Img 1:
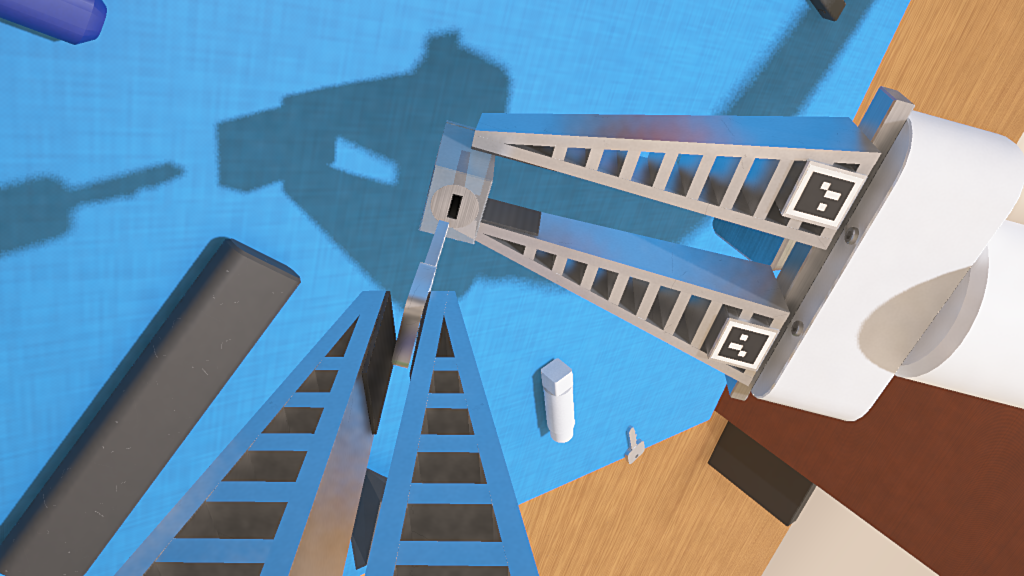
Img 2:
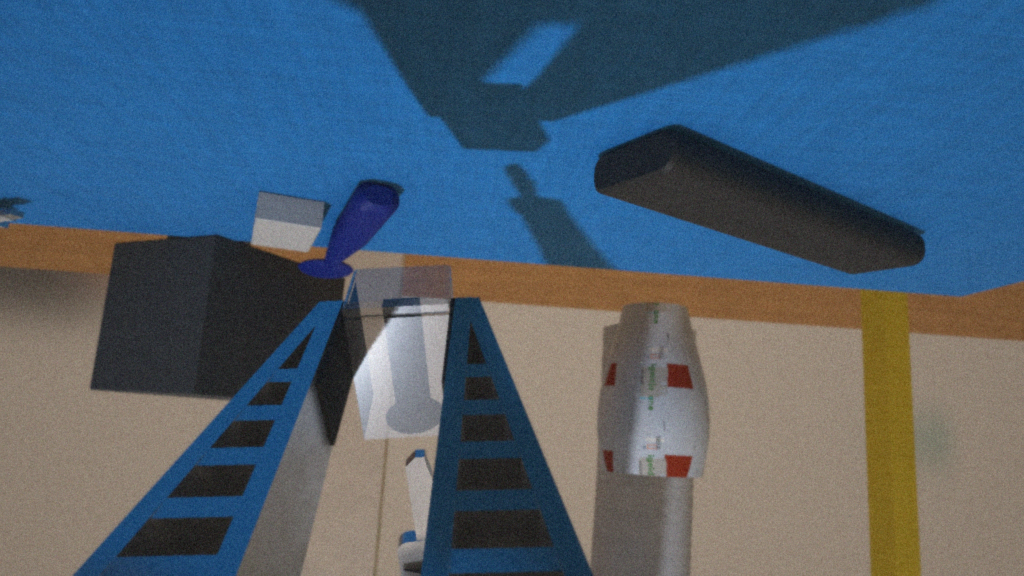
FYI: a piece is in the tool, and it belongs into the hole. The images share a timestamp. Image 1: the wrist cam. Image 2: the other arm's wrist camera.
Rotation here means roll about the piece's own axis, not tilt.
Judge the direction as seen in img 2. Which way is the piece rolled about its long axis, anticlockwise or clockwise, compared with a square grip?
anticlockwise
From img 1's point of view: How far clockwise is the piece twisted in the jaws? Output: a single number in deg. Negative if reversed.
16
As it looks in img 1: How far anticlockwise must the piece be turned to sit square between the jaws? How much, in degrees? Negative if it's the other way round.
16
